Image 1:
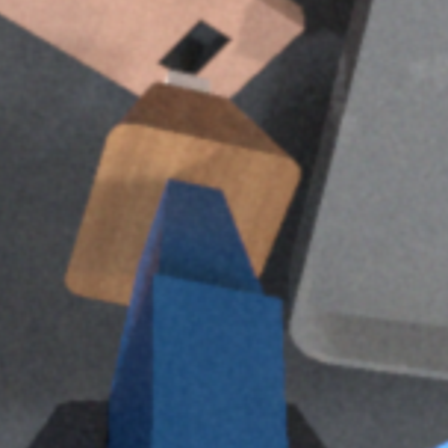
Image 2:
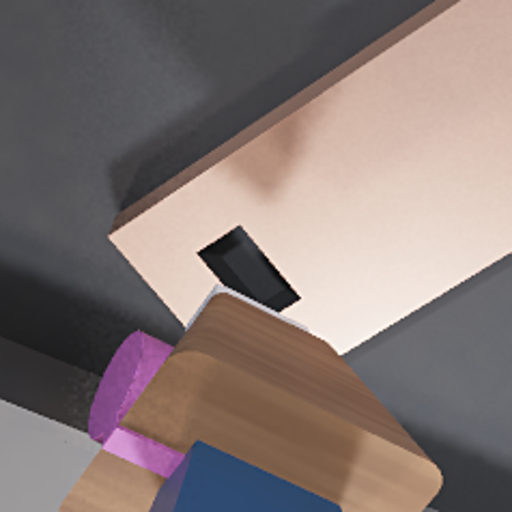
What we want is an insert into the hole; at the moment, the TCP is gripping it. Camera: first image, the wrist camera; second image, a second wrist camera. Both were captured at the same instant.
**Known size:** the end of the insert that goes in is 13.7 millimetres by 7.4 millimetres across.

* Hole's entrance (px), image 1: [194, 51]
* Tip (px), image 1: [178, 104]
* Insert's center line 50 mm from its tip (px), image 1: [179, 351]
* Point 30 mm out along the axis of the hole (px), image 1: [183, 176]
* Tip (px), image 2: [247, 324]
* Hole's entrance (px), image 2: [249, 275]
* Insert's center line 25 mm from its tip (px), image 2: [249, 470]
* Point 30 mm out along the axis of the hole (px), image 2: [228, 410]
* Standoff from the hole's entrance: 14.5 mm
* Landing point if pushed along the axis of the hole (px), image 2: [256, 265]
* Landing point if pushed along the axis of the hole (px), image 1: [184, 48]
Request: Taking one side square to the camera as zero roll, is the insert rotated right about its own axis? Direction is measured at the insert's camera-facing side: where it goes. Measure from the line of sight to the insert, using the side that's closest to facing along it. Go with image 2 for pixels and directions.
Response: Yes
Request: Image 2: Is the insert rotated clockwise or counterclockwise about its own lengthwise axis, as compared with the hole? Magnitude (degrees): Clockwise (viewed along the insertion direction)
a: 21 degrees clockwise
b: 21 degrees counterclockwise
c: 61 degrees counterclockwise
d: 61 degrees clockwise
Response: b
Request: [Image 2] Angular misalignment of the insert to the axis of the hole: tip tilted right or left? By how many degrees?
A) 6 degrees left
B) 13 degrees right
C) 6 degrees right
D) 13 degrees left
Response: A
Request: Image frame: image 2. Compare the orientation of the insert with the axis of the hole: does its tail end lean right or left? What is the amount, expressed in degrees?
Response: Right, 6 degrees
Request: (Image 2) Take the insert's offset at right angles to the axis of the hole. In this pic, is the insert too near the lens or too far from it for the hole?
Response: Too near
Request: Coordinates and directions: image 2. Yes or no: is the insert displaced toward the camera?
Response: Yes
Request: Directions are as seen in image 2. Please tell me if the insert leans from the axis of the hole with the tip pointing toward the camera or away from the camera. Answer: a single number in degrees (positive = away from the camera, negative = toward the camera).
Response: -5
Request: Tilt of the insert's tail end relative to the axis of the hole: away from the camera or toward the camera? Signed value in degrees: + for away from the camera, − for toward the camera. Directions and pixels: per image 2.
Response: 5
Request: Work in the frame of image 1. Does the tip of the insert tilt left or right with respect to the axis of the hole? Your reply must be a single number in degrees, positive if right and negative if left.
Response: -4
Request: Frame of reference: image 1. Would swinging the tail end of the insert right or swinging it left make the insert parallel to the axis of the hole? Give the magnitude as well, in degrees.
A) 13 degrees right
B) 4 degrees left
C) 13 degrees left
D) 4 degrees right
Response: B
